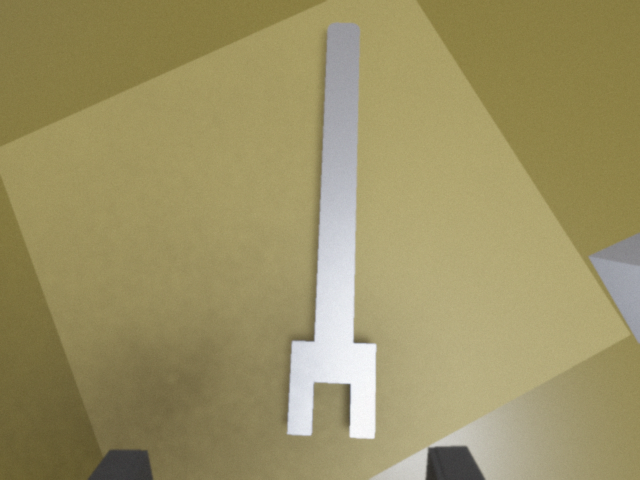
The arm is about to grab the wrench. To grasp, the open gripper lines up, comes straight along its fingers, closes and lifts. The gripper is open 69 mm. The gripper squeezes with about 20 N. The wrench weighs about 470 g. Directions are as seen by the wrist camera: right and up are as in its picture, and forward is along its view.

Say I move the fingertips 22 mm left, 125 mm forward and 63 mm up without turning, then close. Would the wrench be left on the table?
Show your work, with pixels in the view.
Open fingertips: [204, 231] and [328, 229]
Their height above the table: 7 mm
Way in: a finger hits the wrench at [345, 247].
Answer: Yes

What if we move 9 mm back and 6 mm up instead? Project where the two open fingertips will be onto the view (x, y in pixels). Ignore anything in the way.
[137, 466] and [435, 462]

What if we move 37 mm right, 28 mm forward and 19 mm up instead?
[302, 361] and [517, 358]
